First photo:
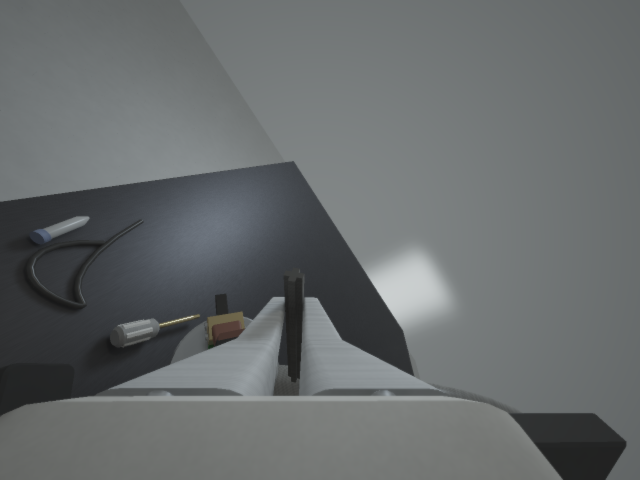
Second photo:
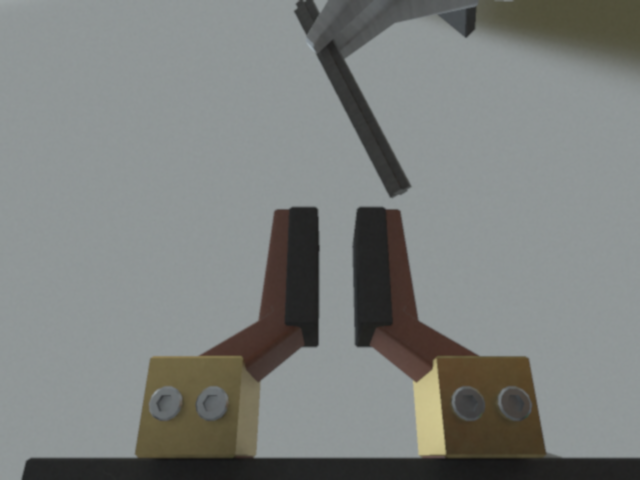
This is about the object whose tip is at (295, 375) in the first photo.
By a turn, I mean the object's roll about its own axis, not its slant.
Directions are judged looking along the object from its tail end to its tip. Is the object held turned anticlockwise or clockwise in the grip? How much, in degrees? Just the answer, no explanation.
12° clockwise

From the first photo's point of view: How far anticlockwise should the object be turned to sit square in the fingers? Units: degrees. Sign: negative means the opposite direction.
12

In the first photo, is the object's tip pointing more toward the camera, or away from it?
Away

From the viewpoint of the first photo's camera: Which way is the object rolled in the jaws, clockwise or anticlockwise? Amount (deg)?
12° clockwise
